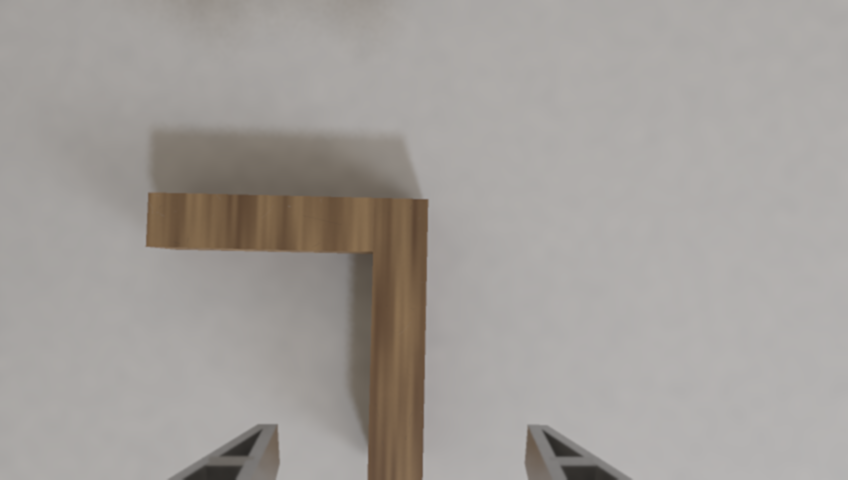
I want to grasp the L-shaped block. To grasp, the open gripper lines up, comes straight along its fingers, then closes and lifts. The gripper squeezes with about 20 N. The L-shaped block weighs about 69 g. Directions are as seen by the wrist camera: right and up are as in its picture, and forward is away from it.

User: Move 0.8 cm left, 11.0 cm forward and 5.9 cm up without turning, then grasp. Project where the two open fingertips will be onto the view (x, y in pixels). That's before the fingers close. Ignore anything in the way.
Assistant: [326, 194] and [457, 196]

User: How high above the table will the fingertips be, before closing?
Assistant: 2.5 cm

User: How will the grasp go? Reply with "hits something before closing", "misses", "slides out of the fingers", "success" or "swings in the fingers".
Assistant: hits something before closing

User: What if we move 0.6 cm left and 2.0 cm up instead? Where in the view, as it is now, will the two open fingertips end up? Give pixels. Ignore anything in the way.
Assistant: [247, 345] and [495, 347]
